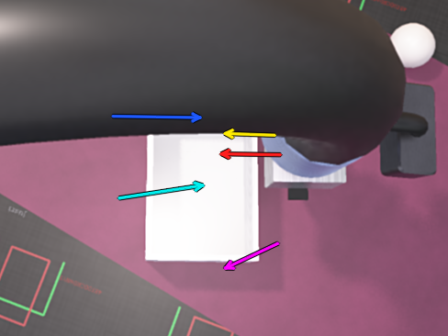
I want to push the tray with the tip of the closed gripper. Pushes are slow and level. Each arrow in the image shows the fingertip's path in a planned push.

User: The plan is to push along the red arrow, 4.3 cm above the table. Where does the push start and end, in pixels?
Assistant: From (280, 154) to (221, 153)

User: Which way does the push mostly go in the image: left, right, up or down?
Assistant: left

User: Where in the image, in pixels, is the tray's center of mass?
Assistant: (199, 184)

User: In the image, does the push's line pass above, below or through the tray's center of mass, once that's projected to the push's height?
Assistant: Above it

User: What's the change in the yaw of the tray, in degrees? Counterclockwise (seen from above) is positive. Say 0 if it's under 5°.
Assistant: 11
